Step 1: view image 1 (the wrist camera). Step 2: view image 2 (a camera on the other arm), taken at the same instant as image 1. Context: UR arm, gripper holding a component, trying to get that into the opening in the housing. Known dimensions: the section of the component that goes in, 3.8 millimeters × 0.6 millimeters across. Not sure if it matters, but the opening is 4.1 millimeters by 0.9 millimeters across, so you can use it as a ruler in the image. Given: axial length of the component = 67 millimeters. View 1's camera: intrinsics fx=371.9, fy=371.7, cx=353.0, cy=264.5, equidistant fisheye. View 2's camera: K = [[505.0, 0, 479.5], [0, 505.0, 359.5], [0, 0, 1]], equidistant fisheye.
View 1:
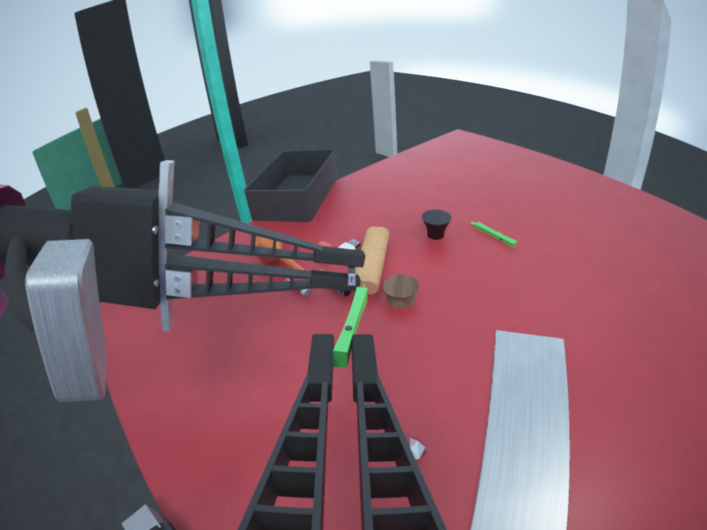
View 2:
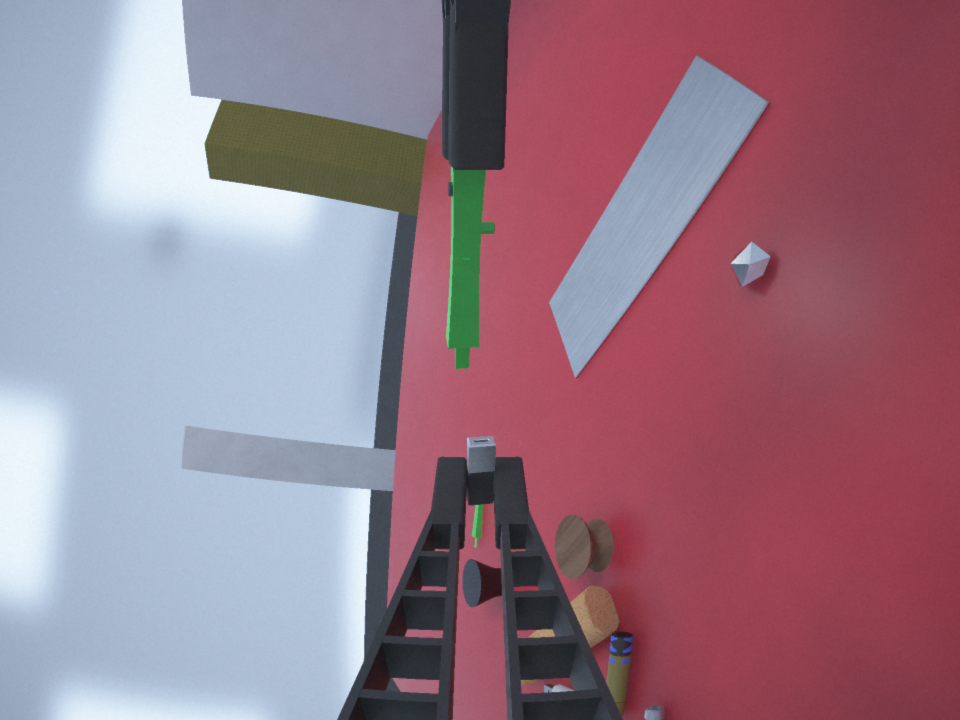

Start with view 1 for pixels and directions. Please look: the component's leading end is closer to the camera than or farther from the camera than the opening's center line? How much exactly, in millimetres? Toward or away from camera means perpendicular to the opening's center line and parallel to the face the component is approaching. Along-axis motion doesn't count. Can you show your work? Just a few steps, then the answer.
View 1: tip at [364, 287], opening at [351, 280]
View 2: tip at [461, 367], opening at [481, 440]
Let g be the gap along the axis, d the offset away from view 1's camera, and s the offset to the right in view 1
s ≈ 6.8 mm
In view 1 it looks 4.2 mm out along the axis: 0.41 g + 0.91 d - 0.03 s = 4.2
In view 2 it looks 18.9 mm out along the axis: 0.79 g + 0.16 d + 0.6 s = 18.9
Solving: g = 19.6 mm, d = -4.0 mm
So: 4.0 mm closer

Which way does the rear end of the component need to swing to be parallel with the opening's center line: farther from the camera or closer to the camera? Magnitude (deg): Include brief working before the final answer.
Tip at [364, 287]
50 mm back along its center line: [348, 336]
If it were straight, that would be at [370, 337]
The difference has a component of 2.1 px closer to the camera
At about 1.97 px/mm, that's 2.1 / 1.97 = 1.1 mm
Its rear end leans asin(1.1 / 50) = 1° that way, so its tip points farther from the camera
So: 1° farther

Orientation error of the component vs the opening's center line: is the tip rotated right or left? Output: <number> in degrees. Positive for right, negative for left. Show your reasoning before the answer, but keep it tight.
Tip at [364, 287]
50 mm back along its center line: [348, 336]
If it were straight, that would be at [370, 337]
The difference has a component of 21.8 px left
At about 2.37 px/mm, that's 21.8 / 2.37 = 9.2 mm
Its rear end leans asin(9.2 / 50) = 11° that way, so its tip points right
So: 11

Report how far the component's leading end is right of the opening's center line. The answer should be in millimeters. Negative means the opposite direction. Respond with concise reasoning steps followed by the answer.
Tip at [364, 287], opening at [351, 280]
Gap along the axis ≈ 19.6 mm
Pushed straight in, it lands at [362, 273]
Its miss has a component of 11.5 px right
Scale that way ≈ 1.69 px/mm
Offset = 11.5 / 1.69 = 6.8 mm
So: 6.8
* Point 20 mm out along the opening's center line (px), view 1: [352, 295]
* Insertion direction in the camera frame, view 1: [-0.02, -0.37, 0.93]
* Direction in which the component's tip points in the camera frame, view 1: [0.16, -0.36, 0.92]
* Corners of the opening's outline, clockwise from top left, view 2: [473, 440], [488, 438], [489, 440], [474, 442]
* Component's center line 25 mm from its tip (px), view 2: [464, 286]
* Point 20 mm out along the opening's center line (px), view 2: [483, 378]
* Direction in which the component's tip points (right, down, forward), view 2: [-0.04, 0.77, 0.64]
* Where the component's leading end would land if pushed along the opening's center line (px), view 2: [461, 427]
